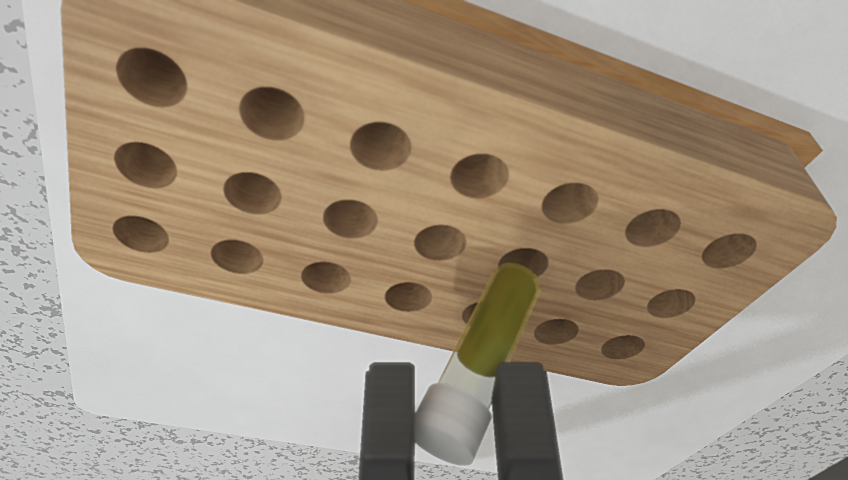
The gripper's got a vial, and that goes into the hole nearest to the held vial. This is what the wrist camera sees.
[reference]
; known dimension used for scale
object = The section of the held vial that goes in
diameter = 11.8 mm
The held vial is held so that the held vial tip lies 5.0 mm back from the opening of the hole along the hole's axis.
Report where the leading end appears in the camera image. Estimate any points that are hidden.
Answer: (518, 278)
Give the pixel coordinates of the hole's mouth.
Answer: (523, 265)
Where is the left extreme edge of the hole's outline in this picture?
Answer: (497, 268)
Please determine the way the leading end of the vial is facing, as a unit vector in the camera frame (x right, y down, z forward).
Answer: [0.43, -0.69, 0.58]
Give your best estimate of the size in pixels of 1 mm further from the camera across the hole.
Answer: 2.7
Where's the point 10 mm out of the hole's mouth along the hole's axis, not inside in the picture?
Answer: (528, 297)
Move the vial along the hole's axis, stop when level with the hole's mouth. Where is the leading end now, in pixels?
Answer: (515, 263)
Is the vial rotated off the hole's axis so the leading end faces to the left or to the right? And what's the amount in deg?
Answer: 26° right
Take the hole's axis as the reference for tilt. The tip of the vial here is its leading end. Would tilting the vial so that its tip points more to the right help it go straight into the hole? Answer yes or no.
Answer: no
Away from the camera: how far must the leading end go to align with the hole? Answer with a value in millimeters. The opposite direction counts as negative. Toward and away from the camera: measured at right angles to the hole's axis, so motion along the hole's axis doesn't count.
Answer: 1
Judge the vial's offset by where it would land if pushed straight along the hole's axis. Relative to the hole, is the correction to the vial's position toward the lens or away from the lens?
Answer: Away from the lens
